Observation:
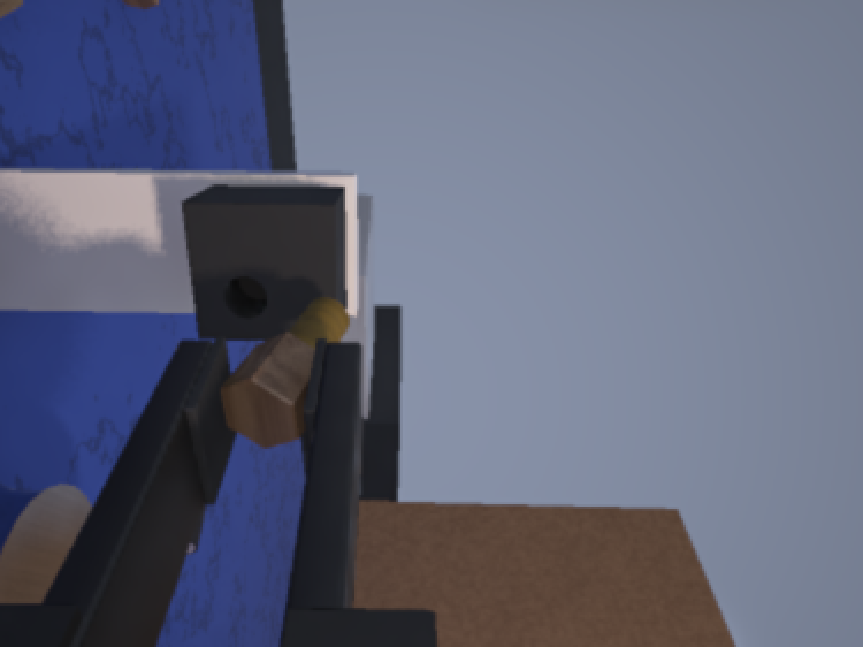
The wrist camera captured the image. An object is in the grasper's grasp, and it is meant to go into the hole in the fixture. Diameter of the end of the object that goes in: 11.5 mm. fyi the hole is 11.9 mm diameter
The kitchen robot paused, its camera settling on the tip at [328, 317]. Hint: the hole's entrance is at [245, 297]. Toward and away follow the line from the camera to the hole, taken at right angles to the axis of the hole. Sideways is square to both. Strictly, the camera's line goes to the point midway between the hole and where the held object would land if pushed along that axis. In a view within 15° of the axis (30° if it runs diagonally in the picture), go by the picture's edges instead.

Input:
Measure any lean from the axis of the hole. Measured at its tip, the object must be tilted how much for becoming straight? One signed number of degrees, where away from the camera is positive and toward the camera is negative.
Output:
+18°
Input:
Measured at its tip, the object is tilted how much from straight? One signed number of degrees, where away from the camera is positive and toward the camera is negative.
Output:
-18°
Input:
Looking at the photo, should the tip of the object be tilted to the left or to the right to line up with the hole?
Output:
To the left.
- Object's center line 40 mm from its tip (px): [259, 414]
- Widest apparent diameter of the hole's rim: 45 px
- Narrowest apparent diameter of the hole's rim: 40 px
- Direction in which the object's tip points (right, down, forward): [0.29, -0.59, 0.75]
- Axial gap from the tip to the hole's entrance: 14.0 mm
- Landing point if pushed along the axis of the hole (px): [333, 300]
